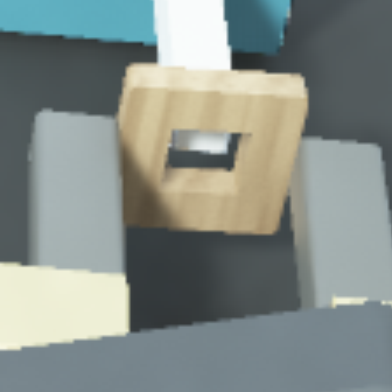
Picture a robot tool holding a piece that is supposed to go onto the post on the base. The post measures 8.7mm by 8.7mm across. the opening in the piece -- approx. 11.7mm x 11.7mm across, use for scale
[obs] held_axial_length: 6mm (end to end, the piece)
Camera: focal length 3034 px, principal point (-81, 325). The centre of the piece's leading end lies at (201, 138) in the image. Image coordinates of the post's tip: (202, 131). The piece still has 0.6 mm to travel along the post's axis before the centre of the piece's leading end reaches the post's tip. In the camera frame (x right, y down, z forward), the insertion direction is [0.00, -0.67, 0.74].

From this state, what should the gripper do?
It's lined up and straight, so guide it straight on.
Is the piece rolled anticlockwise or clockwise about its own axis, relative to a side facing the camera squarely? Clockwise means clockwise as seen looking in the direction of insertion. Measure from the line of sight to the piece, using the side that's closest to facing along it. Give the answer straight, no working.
Clockwise
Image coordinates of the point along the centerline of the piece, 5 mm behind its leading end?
(204, 159)
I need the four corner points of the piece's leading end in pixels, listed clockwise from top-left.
(127, 62), (305, 74), (271, 210), (100, 200)
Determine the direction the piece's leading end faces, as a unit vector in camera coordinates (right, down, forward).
[-0.04, -0.68, 0.74]
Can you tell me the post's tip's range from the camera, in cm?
45.4 cm
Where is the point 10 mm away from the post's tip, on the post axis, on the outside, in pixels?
(207, 174)
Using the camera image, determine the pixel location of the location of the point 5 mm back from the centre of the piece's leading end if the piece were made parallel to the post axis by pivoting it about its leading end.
(203, 159)
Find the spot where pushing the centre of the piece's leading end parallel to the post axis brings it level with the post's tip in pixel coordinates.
(200, 135)
